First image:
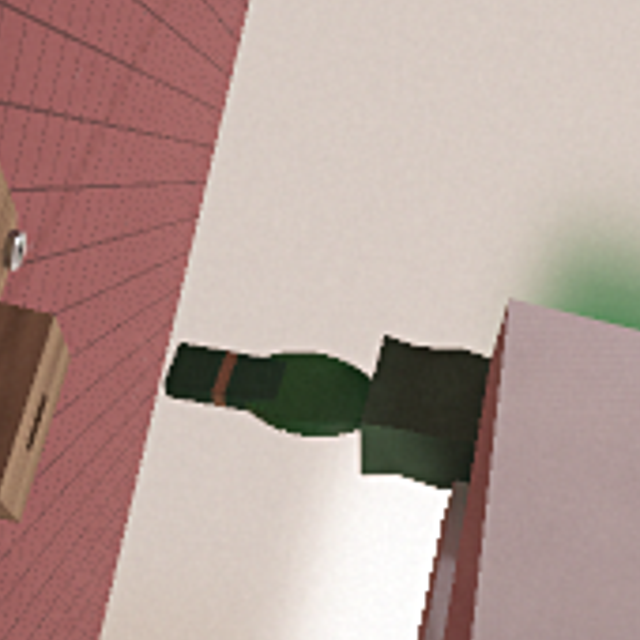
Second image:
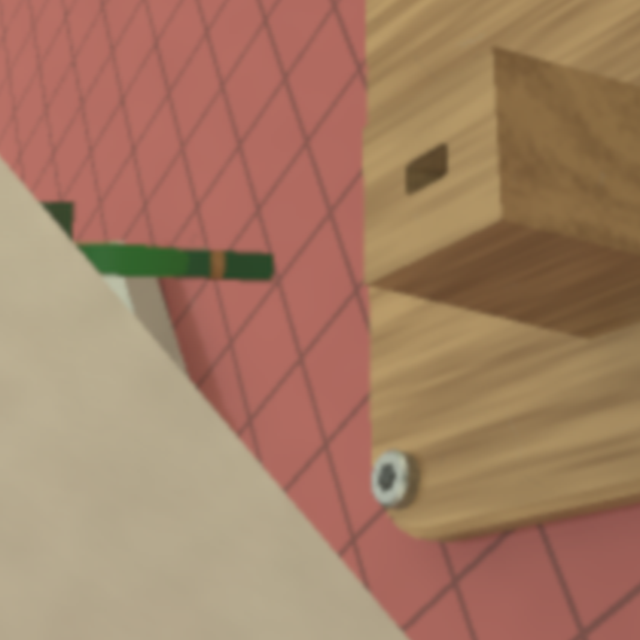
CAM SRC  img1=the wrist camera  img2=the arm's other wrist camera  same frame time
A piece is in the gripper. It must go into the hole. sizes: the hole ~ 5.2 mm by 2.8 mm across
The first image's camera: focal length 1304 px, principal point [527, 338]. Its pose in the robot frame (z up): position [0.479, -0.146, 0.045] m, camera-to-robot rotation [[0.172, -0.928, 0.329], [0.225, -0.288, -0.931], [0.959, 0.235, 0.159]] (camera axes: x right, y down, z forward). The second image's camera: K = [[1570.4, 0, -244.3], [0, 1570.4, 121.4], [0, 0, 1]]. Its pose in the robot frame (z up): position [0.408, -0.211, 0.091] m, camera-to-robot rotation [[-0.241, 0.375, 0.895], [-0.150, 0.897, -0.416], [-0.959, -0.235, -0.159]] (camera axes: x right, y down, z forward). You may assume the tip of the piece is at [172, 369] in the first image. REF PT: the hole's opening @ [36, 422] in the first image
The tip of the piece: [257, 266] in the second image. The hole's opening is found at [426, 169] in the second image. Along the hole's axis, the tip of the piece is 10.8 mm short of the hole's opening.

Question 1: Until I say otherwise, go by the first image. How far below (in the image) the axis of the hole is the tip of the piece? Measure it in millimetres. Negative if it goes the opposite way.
-6.9
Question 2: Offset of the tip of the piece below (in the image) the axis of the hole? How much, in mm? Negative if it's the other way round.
-6.9
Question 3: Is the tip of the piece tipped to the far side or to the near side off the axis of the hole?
Far side
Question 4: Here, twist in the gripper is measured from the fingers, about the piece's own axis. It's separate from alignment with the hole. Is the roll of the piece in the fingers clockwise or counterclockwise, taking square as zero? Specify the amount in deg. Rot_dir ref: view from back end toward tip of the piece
30° counterclockwise
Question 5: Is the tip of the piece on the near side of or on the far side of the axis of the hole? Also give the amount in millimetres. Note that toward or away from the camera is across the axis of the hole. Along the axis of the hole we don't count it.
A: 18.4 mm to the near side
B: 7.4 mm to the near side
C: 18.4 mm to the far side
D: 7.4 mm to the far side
B
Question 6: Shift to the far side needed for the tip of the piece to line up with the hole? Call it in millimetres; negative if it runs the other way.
7.4
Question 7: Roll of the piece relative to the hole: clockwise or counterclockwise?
Clockwise
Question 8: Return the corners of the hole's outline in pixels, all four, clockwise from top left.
[43, 390], [47, 398], [30, 453], [25, 447]
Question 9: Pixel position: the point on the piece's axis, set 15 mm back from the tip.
[348, 400]
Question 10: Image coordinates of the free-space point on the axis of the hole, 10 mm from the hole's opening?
[151, 447]
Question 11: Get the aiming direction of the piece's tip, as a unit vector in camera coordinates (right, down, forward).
[-0.98, -0.18, 0.01]
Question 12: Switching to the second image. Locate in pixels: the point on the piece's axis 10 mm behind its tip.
[134, 260]
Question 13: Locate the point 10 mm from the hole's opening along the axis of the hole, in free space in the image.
[305, 138]
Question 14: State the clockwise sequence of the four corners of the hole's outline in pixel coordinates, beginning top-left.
[404, 164], [447, 140], [448, 175], [405, 198]
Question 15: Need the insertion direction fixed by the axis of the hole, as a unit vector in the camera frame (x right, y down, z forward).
[0.96, 0.23, 0.16]
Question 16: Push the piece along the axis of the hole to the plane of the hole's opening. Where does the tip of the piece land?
[387, 298]
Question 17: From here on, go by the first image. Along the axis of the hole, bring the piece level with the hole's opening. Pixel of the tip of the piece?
[42, 339]
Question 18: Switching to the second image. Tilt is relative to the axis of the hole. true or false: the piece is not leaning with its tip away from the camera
false
